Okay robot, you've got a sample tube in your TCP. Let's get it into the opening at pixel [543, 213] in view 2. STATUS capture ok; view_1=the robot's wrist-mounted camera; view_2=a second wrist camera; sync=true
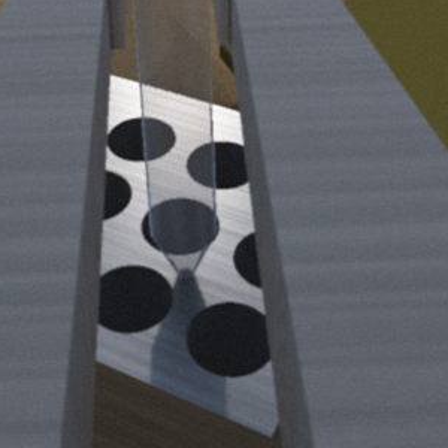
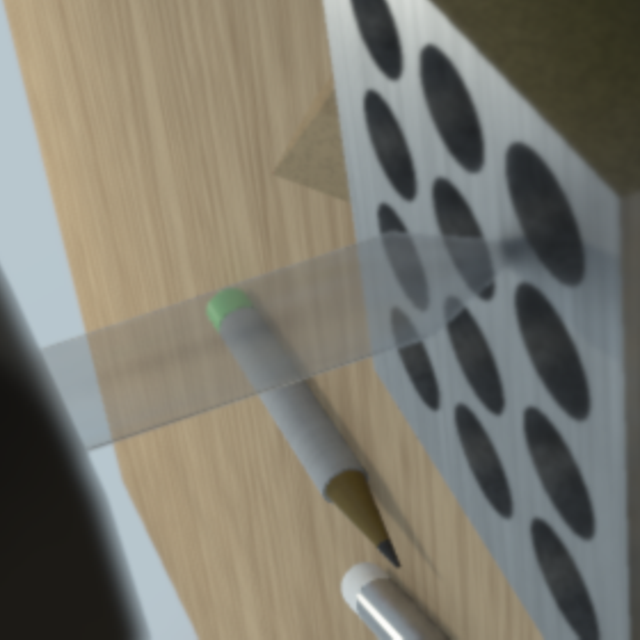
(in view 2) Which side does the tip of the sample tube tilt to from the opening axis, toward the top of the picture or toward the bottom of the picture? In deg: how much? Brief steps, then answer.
Tip at x=501, y=253
30 mm back along its center line: x=232, y=343
If it were straight, that would be at x=231, y=338
The difference has a component of 4.9 px toward the bottom of the picture
At about 9.89 px/mm, that's 4.9 / 9.89 = 0.5 mm
Its tail end leans asin(0.5 / 30) = 1° that way, so its tip points toward the top of the picture
So: 1 degree up
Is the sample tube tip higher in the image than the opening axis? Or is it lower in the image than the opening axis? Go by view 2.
Lower
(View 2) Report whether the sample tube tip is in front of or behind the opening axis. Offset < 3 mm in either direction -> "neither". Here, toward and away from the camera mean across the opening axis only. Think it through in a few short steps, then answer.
View 2: tip at x=501, y=253, opening at x=543, y=213
View 1: tip at x=185, y=272, opening at x=230, y=338
Let g be the gap along the axis, d the offset away from view 2's camera, and s the offset downward in view 2
s ≈ 2.4 mm
In view 2 it looks 5.3 mm out along the axis: 0.94 g + 0.34 d = 5.3
In view 1 it looks 10.3 mm out along the axis: 0.65 g + 0.71 d - 0.27 s = 10.3
Solving: g = 0.1 mm, d = 15.3 mm
So: Behind
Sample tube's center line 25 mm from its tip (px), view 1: x=179, y=159
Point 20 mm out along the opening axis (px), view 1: x=230, y=244
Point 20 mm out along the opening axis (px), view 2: x=345, y=276
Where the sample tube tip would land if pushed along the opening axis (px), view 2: x=503, y=252
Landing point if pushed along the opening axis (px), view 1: x=186, y=273
